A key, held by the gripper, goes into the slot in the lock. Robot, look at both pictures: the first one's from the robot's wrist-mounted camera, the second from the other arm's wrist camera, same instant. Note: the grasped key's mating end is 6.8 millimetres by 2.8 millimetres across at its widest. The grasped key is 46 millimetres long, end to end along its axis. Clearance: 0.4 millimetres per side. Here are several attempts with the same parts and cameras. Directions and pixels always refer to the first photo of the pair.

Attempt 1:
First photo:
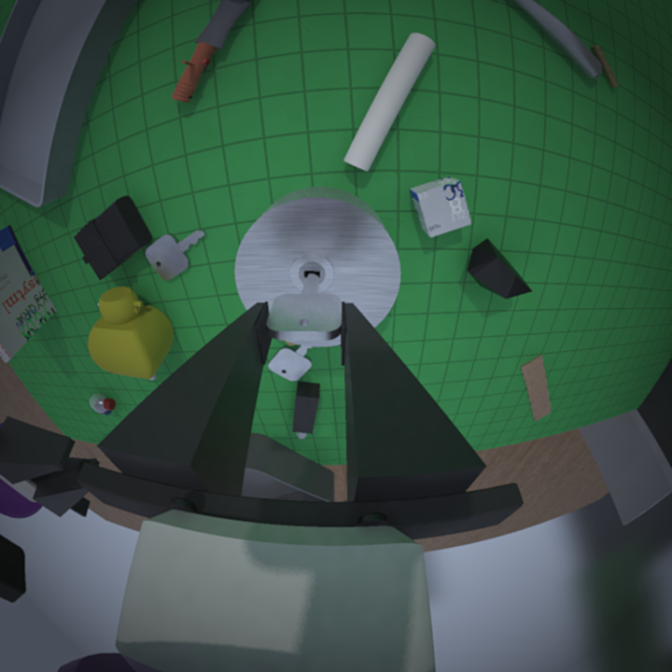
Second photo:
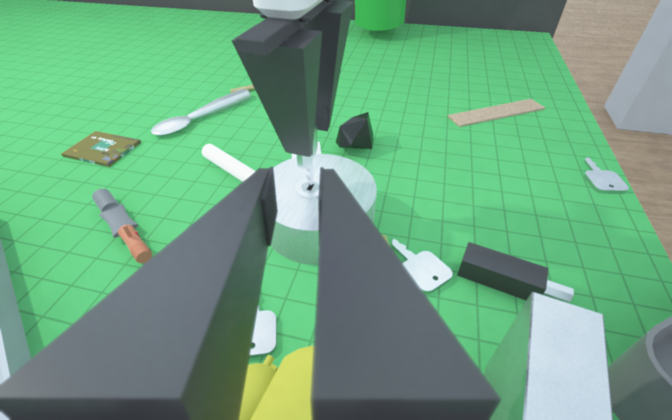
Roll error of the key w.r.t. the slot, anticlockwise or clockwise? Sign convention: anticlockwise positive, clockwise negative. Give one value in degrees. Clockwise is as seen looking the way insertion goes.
0.0

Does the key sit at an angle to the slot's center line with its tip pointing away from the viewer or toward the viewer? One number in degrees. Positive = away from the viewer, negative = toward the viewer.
0.0

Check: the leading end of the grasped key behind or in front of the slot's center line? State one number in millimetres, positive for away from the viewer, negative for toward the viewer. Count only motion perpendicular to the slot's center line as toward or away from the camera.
0

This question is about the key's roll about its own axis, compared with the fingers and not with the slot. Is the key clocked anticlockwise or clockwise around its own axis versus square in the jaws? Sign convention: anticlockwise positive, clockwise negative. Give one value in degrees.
0.0

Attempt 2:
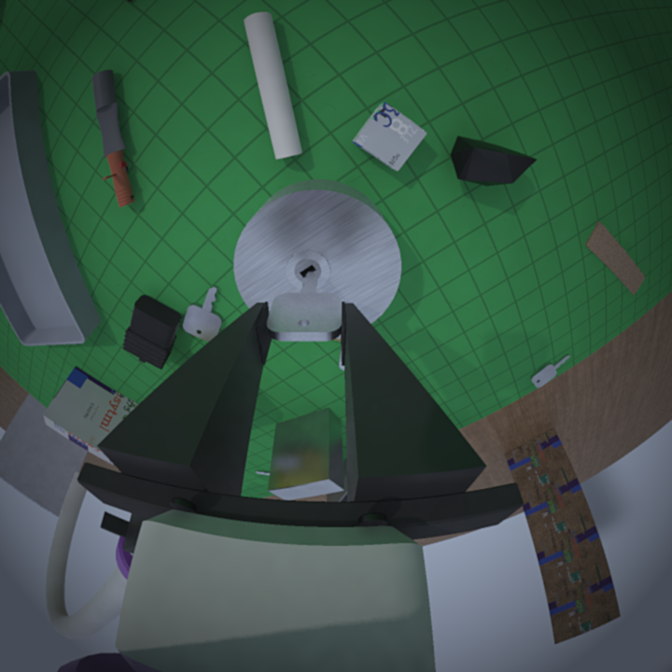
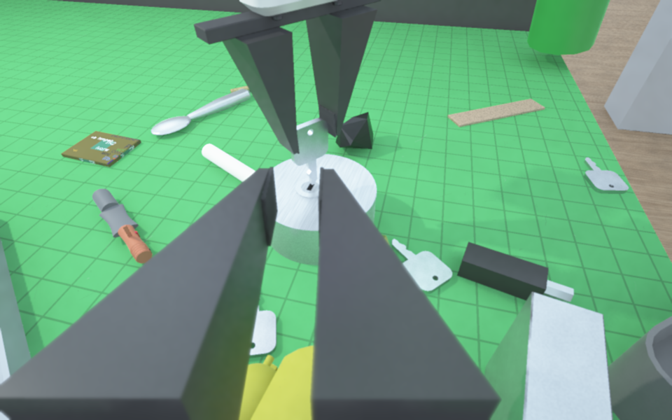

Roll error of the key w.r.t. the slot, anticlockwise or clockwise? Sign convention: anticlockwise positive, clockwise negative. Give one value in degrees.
-33.9

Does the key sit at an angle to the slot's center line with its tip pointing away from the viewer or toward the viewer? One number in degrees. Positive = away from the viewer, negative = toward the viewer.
0.0

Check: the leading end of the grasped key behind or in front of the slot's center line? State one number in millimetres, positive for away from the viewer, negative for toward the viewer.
0

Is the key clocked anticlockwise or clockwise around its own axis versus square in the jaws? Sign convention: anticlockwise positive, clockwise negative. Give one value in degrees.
0.0
